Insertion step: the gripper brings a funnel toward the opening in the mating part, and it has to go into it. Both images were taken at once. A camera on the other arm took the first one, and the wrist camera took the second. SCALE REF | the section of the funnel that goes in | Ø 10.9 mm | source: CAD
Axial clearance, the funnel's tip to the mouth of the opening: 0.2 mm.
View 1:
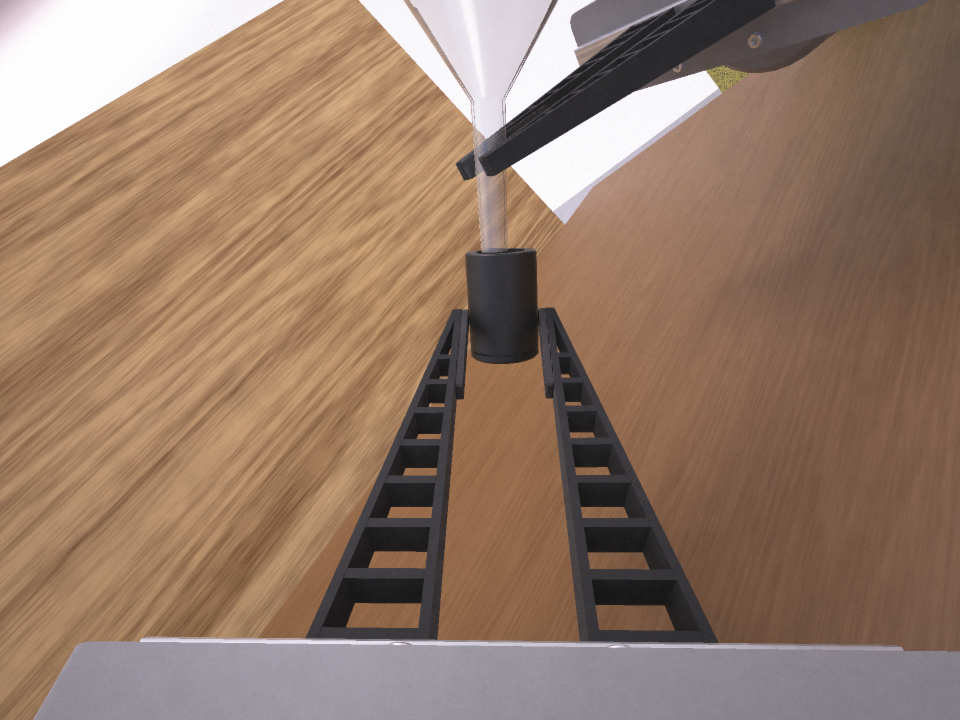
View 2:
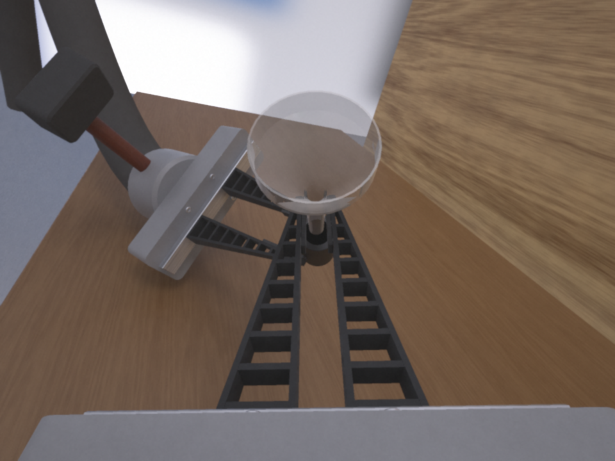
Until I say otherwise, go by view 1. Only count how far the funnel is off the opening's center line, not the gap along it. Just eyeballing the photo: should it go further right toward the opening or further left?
It should go further right.

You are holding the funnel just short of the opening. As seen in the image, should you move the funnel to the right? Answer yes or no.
Yes

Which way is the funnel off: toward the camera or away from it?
Toward the camera, 1.7 mm.

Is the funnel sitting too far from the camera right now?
No
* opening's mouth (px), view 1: (500, 251)
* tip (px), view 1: (494, 251)
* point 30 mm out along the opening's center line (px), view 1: (496, 154)
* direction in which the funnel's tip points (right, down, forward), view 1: [0.05, 0.96, 0.29]
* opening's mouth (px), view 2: (317, 232)
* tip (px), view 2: (316, 228)
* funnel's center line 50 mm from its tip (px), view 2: (315, 188)
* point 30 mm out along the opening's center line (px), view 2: (317, 211)
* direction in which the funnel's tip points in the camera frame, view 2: [0.04, 0.36, 0.93]
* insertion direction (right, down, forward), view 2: [0.03, 0.36, 0.93]
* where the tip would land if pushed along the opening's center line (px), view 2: (316, 228)
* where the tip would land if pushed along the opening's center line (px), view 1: (494, 251)
